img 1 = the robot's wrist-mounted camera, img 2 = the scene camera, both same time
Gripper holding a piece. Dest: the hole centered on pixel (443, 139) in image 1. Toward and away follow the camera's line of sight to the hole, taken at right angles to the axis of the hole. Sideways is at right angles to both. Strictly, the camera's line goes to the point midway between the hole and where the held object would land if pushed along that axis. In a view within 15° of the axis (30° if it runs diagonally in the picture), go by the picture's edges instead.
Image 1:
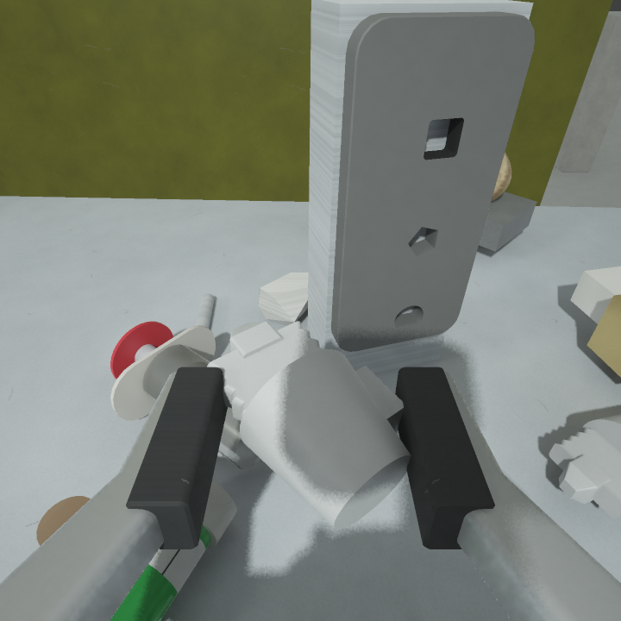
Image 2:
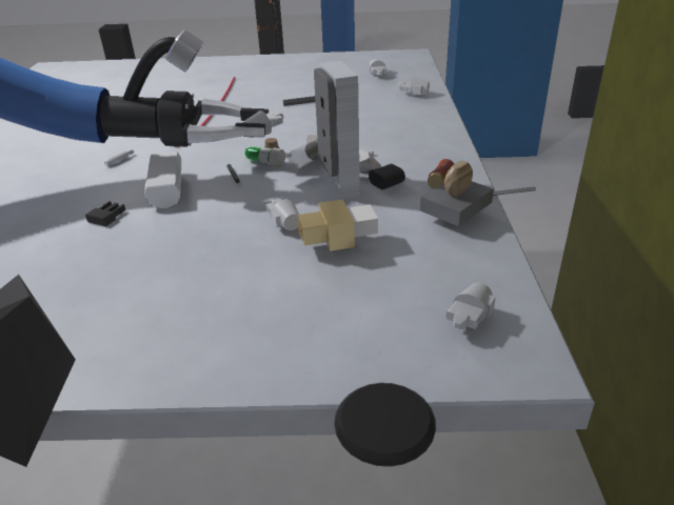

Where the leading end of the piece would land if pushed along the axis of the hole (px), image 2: (307, 111)
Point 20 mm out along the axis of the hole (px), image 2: (302, 105)

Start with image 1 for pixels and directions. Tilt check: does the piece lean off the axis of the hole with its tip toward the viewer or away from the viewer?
Toward

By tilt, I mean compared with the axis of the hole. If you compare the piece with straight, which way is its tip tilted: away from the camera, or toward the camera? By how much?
Toward the camera, 17 degrees
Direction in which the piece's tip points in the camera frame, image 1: [-0.59, -0.57, 0.56]
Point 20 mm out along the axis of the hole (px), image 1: (487, 164)
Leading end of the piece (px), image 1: (240, 332)
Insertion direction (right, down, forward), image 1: [-0.29, -0.59, 0.75]

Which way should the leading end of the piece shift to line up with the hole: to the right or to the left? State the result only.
Right
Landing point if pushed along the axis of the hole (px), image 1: (223, 269)
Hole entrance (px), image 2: (322, 102)
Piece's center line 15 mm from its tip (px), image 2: (270, 120)
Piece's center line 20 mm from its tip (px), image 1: (289, 390)

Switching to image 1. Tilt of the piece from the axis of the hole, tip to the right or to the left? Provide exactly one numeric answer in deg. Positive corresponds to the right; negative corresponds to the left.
-12

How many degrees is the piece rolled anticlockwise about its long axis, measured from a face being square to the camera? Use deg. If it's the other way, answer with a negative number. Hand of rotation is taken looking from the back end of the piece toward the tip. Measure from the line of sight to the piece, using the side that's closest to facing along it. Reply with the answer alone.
-24
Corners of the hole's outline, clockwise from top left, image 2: (320, 96), (323, 99), (324, 109), (321, 106)
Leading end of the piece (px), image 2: (282, 115)

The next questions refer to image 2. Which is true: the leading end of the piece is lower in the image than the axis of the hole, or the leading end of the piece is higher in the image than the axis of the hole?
Lower
